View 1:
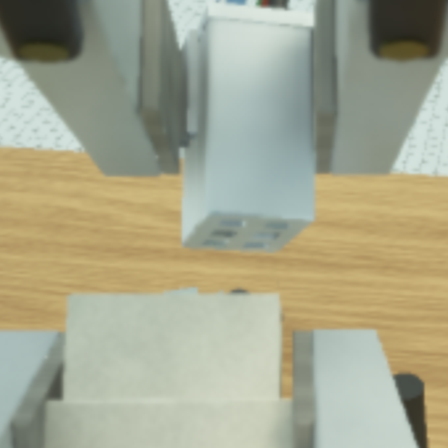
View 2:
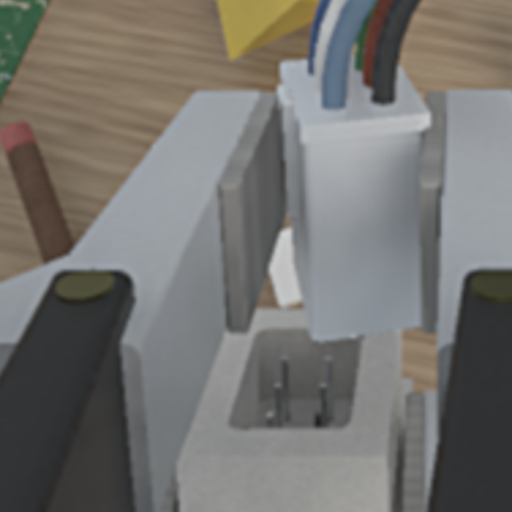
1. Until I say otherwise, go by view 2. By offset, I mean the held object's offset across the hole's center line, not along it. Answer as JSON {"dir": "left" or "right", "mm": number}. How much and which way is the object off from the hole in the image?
{"dir": "right", "mm": 8}

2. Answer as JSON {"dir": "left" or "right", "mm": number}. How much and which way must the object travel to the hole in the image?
{"dir": "left", "mm": 8}

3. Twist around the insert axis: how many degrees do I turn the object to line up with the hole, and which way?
15°, clockwise

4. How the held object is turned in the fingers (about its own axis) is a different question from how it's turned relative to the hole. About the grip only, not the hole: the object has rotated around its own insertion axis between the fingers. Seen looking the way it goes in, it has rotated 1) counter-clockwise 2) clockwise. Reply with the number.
1
